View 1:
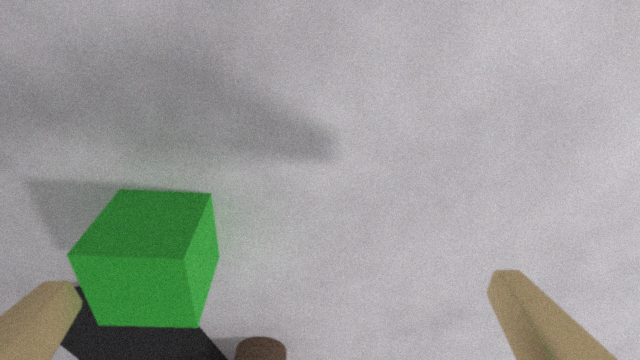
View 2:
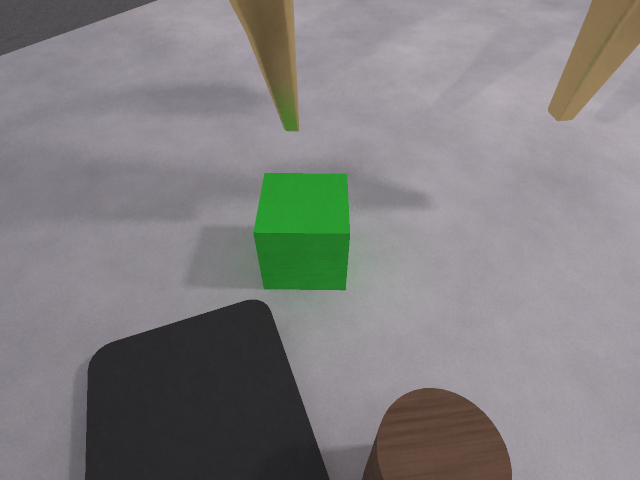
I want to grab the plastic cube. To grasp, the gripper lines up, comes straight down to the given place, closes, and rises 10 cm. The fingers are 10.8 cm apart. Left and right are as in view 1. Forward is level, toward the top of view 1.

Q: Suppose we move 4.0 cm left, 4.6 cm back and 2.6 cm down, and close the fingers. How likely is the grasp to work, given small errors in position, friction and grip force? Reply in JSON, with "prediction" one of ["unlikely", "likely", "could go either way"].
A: {"prediction": "could go either way"}
